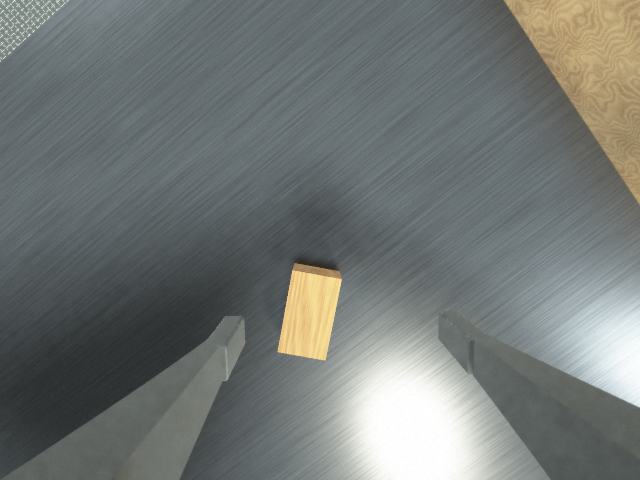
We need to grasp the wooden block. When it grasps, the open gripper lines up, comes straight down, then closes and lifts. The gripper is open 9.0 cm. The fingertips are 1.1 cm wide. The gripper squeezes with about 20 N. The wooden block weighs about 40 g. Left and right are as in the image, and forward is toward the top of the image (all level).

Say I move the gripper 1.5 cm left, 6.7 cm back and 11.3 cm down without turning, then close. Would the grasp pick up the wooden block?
No
